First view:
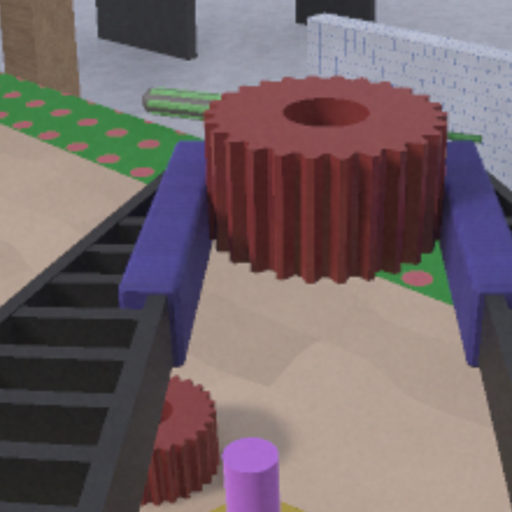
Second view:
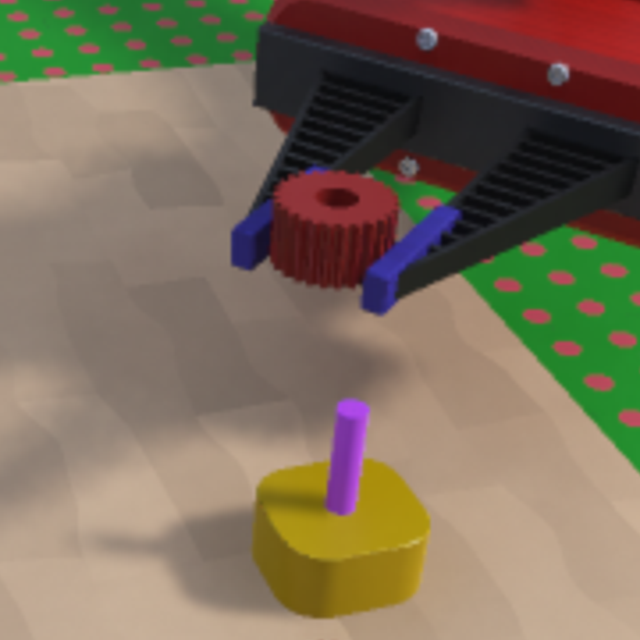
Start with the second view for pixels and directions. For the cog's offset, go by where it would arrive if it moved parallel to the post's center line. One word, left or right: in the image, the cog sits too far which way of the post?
left
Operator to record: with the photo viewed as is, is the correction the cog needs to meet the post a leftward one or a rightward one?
Rightward
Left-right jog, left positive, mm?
-8.9 mm
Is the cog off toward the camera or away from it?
away
